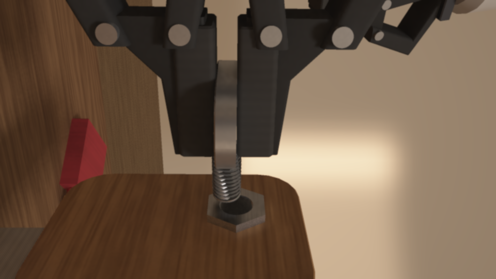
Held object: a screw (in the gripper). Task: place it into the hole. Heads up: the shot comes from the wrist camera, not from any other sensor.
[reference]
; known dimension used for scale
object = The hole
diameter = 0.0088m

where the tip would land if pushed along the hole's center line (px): [226, 199]
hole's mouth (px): [236, 204]
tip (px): [226, 193]
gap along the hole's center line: 1.9 mm
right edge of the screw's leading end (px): [240, 193]
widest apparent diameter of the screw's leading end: 27 px
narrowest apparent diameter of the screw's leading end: 18 px
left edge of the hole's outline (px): [220, 204]
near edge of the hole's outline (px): [236, 214]
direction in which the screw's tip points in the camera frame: [-0.03, 0.83, 0.56]

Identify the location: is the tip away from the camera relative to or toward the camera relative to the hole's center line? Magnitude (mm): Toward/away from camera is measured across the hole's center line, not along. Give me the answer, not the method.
2.4 mm away

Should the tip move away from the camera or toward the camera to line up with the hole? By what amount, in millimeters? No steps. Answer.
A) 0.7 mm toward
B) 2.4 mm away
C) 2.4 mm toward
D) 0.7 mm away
C

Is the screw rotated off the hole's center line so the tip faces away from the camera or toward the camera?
away
